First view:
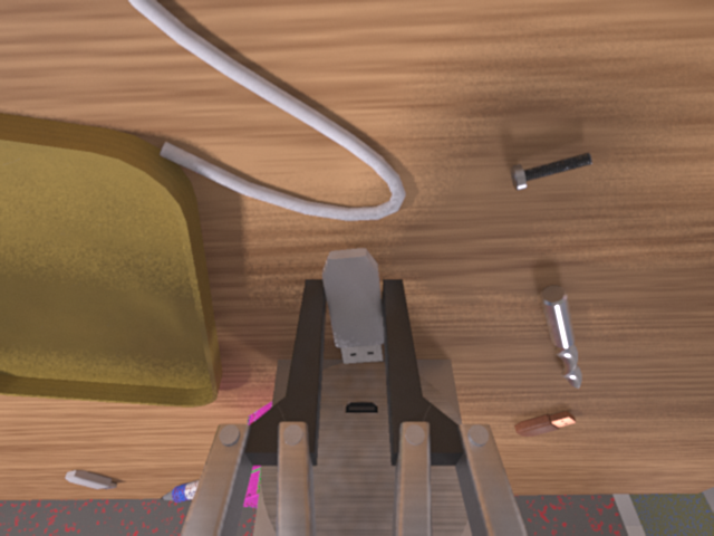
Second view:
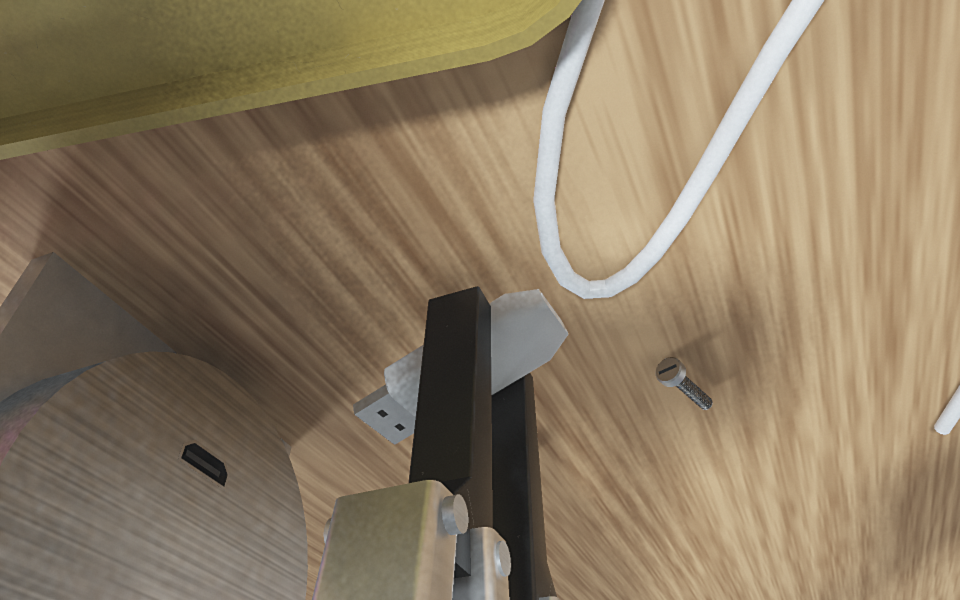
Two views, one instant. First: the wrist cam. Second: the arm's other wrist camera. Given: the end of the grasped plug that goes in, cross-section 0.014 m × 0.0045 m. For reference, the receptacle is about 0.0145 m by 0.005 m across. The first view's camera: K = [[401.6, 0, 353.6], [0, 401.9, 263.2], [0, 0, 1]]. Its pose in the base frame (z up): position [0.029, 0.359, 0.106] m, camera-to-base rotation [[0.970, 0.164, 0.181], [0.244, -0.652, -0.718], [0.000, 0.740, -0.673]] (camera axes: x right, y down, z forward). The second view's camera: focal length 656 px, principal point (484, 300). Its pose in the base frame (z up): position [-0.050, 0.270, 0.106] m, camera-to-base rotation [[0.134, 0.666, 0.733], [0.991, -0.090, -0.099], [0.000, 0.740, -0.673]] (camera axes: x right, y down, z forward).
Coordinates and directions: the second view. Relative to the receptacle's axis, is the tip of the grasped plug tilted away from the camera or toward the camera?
toward
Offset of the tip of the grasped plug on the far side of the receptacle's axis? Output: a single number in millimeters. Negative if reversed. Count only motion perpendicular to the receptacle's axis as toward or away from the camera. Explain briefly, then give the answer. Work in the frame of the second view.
The second view: tip at (373, 422), receptacle at (206, 463)
The first view: tip at (363, 358), receptacle at (361, 407)
Let g be the gap along the axis, d the offset away from the second view's camera, and s the offset downward in the second view
s ≈ -0.6 mm
In the second view it looks 32.5 mm out along the axis: 0.75 g + 0.66 d = 32.5
In the first view it looks 0.0 mm across the axis (right is positive): 0.78 d + 0.62 s = 0.0
Solving: g = 42.9 mm, d = 0.5 mm
Answer: +0.5
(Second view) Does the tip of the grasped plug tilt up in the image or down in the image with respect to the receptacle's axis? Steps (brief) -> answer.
Tip at (373, 422)
30 mm back along its center line: (493, 348)
If it were straight, that would be at (507, 391)
The difference has a component of 45.7 px up in the image
At about 5.05 px/mm, that's 45.7 / 5.05 = 9.0 mm
Its rear end leans asin(9.0 / 30) = 17° that way, so its tip points down in the image
Answer: down
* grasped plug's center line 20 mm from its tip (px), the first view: (356, 315)
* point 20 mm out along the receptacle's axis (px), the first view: (362, 387)
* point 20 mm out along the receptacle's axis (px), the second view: (280, 446)
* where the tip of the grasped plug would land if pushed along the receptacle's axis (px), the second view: (207, 459)
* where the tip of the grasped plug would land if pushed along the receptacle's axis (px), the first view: (361, 405)
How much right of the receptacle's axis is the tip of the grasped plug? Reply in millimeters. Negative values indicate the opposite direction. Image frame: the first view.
0.0
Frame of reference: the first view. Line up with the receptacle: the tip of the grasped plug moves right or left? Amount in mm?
0.0 mm
